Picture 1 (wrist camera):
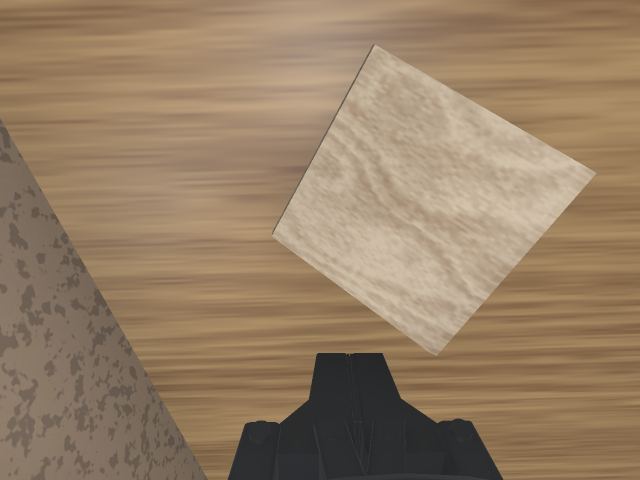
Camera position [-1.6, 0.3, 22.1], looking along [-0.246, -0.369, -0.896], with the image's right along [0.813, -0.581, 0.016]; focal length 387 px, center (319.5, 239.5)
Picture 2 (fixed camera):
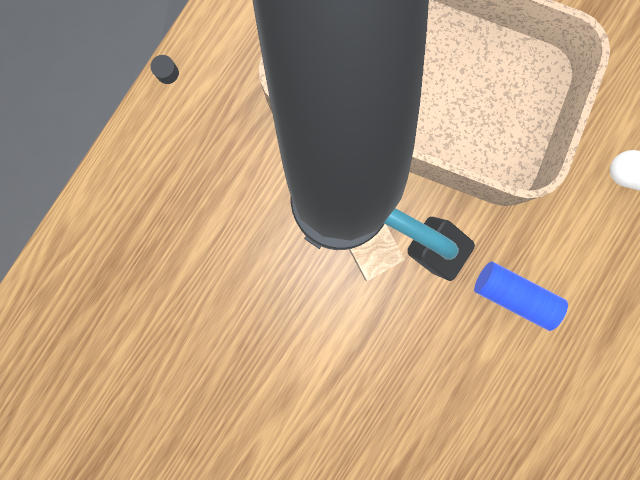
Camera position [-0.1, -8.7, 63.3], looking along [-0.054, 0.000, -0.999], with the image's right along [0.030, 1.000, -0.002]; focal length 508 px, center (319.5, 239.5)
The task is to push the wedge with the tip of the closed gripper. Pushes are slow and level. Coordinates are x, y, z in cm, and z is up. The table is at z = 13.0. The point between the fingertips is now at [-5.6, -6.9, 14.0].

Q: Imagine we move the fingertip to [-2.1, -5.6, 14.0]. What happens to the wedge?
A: It slides, and turns counterclockwise by about 30° (seen from above).
